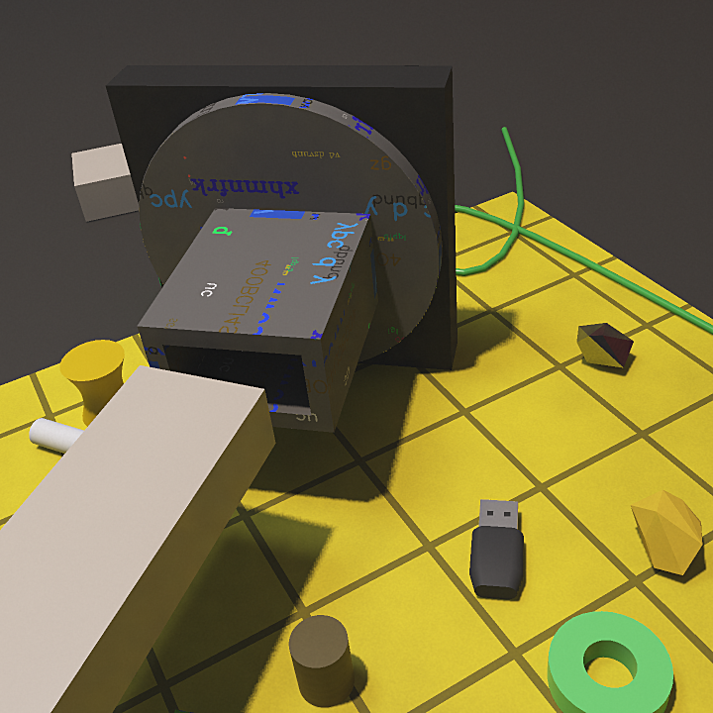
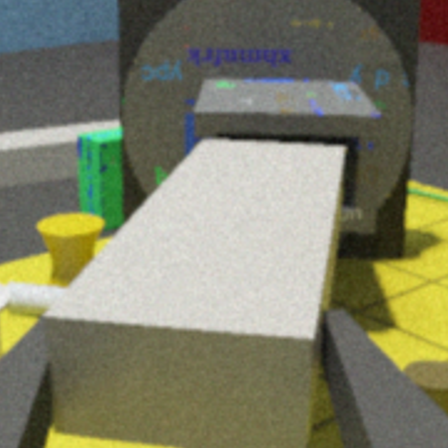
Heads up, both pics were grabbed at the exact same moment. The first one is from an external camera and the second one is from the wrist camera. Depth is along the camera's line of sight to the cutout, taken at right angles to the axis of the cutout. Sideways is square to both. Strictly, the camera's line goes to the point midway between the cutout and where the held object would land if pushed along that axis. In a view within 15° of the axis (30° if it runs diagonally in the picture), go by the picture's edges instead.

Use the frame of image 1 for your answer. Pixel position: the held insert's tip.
(207, 404)
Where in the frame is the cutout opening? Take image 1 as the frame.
(237, 380)
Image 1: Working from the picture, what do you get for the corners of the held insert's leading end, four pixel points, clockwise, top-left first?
(139, 365), (264, 389), (275, 443), (156, 417)
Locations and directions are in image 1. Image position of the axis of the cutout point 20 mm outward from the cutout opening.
(214, 427)
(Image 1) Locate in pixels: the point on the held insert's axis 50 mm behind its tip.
(112, 536)
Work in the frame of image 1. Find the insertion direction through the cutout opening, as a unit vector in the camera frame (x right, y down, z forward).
[0.21, -0.63, 0.75]
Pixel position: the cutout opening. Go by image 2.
(286, 172)
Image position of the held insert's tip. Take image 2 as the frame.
(272, 179)
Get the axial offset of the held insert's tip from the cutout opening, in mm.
12.4 mm
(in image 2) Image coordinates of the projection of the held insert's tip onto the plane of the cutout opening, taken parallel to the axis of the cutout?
(271, 168)
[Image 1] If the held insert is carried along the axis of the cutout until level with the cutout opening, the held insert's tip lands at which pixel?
(222, 376)
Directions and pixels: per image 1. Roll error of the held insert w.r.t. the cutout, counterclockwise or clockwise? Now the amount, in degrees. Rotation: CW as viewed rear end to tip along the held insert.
0°
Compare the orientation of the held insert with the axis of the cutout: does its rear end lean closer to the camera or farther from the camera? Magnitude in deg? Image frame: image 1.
Farther, 4°
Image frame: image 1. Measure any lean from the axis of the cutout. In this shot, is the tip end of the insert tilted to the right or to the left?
It's tilted to the right.
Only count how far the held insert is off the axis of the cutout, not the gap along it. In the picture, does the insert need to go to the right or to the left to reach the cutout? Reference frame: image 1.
It needs to go to the right.
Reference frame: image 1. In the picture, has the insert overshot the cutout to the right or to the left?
It has overshot to the left.
